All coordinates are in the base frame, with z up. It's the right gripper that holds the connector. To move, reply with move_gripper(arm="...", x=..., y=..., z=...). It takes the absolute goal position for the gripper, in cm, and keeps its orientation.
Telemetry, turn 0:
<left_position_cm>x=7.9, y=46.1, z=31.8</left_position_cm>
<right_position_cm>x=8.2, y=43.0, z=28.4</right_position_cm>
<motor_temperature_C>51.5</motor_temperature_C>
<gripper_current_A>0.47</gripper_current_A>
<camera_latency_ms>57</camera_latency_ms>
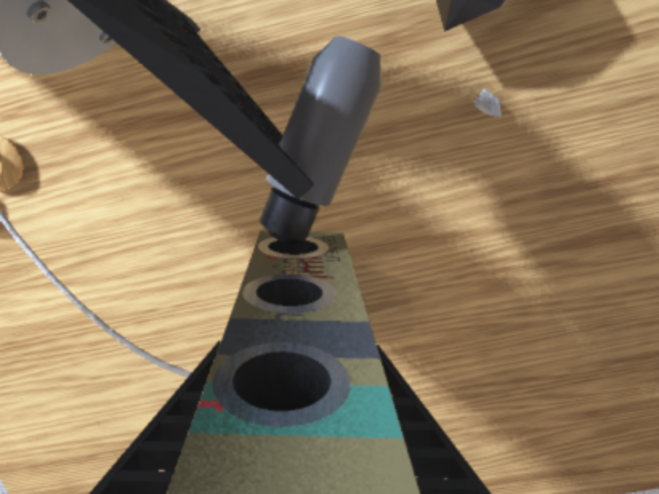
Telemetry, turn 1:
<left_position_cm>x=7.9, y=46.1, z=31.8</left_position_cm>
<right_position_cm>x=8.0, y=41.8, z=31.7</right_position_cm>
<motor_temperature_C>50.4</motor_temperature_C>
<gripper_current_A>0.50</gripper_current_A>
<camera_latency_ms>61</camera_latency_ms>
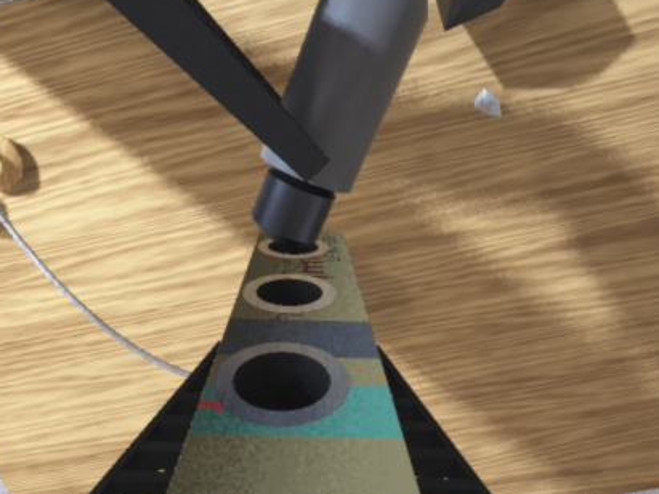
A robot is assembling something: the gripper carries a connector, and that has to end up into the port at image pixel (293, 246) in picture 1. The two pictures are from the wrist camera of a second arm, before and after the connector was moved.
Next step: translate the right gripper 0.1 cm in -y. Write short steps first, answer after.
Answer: Now at x=8.0, y=41.8, z=31.7
Move by x=0.0, y=-0.1, z=0.0
x: 8.0 + 0.0 = 8.0
y: 41.8 - 0.1 = 41.7
z: 31.7 + 0.0 = 31.7
Final answer: move_gripper(arm="right", x=8.0, y=41.7, z=31.7)
